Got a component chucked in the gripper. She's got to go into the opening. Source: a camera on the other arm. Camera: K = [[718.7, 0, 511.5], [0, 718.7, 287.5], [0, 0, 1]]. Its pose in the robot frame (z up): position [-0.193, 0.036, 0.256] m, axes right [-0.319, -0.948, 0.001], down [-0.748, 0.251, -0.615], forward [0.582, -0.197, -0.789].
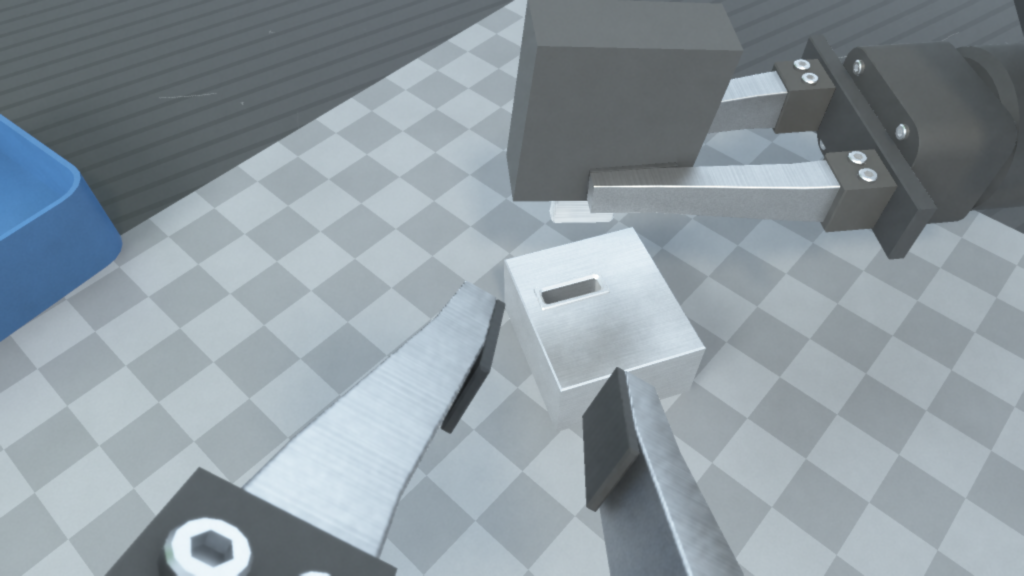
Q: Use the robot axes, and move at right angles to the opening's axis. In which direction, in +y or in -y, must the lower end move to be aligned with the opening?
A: +y
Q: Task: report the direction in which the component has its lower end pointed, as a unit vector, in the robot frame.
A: [0.08, 0.08, -0.99]
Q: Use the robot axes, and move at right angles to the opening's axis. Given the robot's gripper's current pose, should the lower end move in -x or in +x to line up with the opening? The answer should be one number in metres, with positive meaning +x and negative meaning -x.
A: -0.0110
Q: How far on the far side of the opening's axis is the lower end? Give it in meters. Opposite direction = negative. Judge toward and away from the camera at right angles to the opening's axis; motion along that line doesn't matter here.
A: 0.0126
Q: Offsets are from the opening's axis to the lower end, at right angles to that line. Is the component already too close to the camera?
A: No
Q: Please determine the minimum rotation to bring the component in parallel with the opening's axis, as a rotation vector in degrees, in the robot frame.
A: [-5, 4, 0]
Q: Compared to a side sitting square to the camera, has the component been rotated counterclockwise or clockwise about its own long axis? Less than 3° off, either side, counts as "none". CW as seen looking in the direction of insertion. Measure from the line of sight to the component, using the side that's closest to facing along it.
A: counterclockwise
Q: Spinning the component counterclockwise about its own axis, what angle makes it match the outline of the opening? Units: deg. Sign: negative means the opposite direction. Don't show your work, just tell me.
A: 12.3
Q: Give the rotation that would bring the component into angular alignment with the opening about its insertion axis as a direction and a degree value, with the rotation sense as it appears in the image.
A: anticlockwise 12.3 deg
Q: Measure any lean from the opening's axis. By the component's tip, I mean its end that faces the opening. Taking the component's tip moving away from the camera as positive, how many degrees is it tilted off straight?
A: 1.8°
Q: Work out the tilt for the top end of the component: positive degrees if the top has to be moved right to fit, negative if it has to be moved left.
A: -6.3°
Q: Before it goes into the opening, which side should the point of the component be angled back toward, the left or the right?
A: It should be angled back toward the right.
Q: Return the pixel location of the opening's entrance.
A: (571,289)
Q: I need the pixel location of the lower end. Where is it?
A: (580,216)
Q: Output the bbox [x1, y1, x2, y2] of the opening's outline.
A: [541, 276, 601, 302]
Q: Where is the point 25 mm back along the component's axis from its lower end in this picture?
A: (594,168)
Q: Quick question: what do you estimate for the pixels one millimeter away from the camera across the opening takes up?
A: 2.0
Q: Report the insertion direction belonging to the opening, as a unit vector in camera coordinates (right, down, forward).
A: [0.00, 0.61, 0.79]
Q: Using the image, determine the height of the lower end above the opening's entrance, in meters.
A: 0.0284
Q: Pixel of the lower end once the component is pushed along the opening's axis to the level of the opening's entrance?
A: (575,265)
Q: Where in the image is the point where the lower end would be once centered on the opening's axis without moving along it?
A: (576,241)
